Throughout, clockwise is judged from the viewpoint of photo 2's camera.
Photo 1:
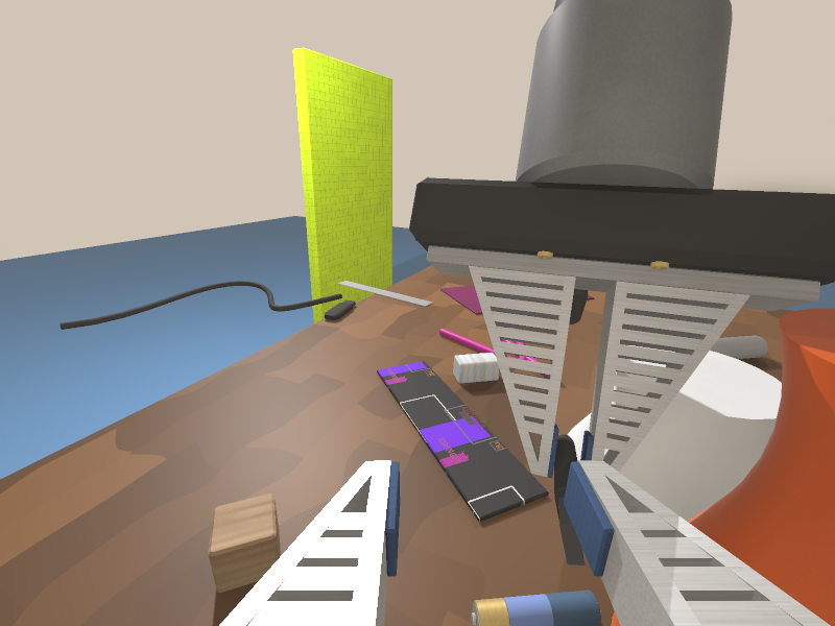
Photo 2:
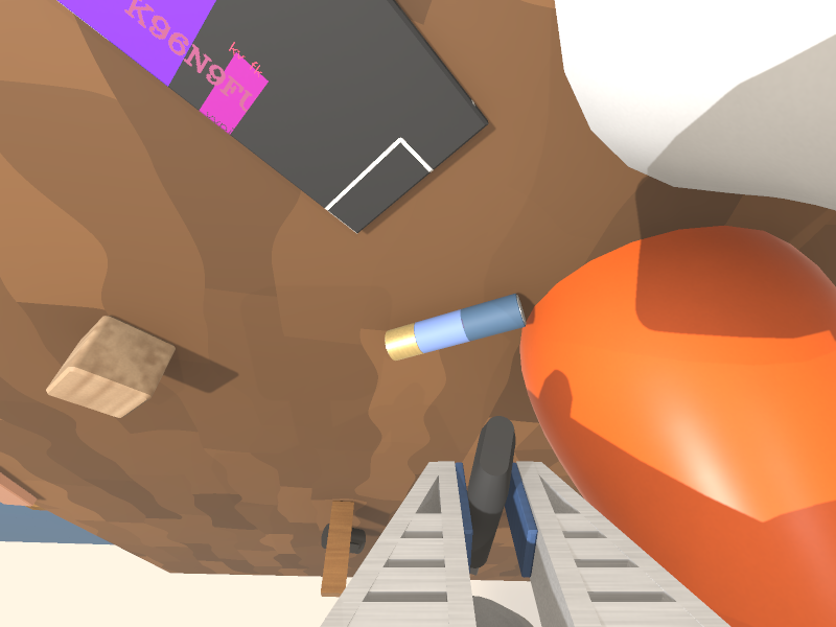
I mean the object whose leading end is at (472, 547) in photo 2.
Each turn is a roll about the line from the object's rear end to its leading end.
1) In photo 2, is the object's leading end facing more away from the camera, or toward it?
away
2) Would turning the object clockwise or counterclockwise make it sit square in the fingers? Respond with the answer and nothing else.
counterclockwise
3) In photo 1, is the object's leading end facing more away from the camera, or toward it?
toward
